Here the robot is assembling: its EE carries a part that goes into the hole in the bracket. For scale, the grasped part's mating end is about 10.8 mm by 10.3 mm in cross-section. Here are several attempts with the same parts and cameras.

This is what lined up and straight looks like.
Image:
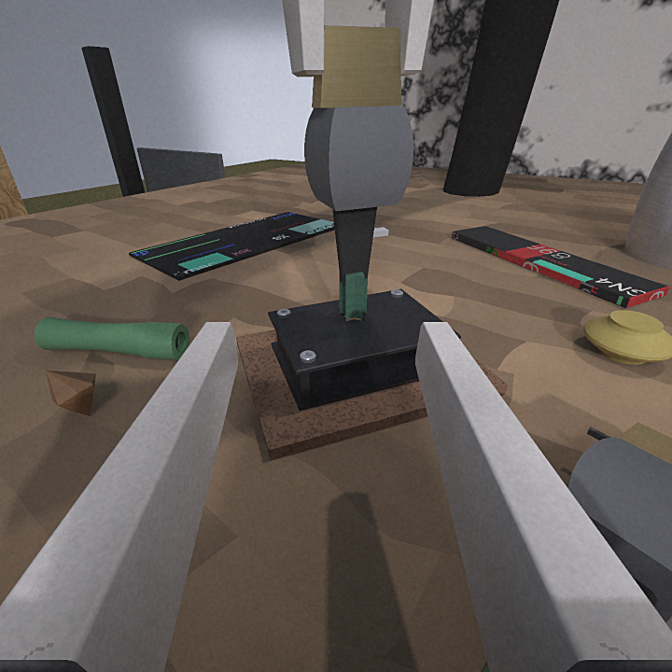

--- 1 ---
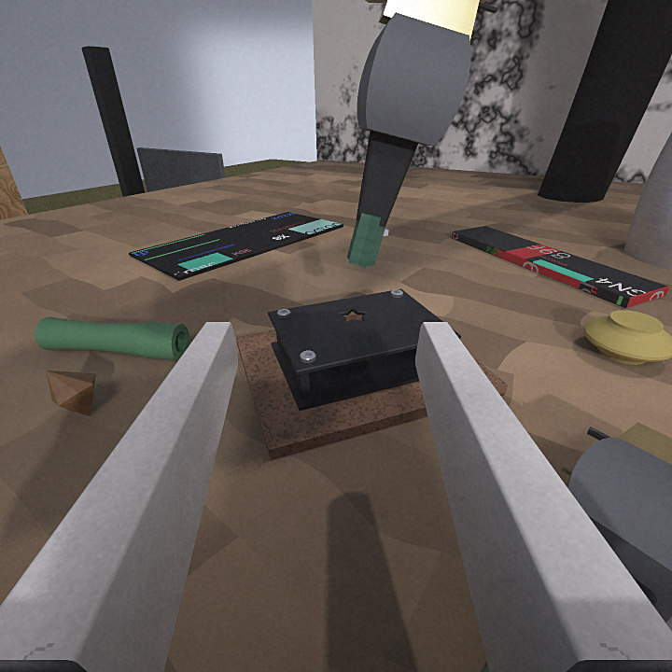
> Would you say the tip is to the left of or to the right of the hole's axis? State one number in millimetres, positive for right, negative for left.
1.9
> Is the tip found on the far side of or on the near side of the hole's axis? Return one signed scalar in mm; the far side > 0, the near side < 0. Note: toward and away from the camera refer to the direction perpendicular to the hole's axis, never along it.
1.3
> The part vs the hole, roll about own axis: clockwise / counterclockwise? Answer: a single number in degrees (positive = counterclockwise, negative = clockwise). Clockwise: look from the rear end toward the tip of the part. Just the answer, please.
-17
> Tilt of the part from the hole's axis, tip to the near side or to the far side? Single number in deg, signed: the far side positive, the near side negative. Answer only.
-5
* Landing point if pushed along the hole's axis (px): (358, 313)
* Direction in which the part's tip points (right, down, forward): [-0.22, 0.87, 0.45]
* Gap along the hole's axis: 20.8 mm

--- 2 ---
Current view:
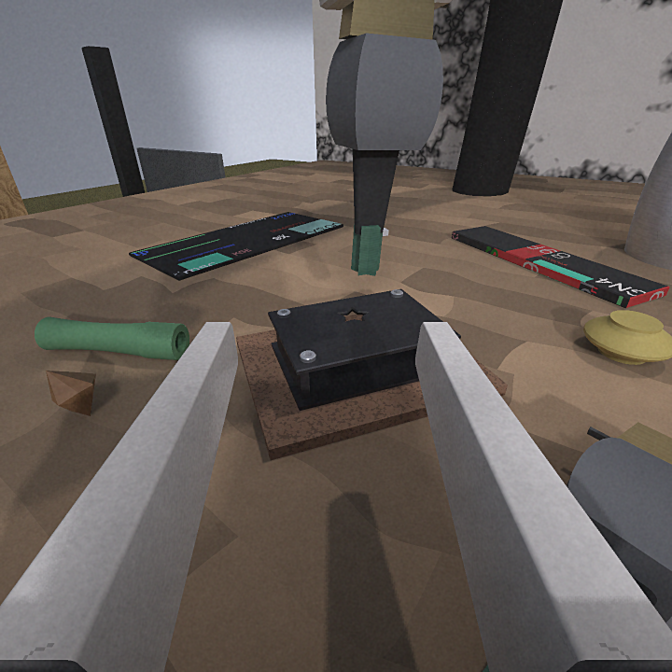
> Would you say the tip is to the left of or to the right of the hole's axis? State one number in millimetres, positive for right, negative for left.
4.2
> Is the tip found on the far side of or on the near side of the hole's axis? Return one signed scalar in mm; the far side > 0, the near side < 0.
4.0
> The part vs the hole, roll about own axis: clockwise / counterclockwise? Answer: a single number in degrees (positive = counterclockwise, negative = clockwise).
0
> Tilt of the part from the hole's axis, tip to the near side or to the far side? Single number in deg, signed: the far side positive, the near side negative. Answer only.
-1
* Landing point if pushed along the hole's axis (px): (364, 310)
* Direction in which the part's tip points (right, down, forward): [-0.03, 0.86, 0.51]
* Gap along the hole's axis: 16.6 mm
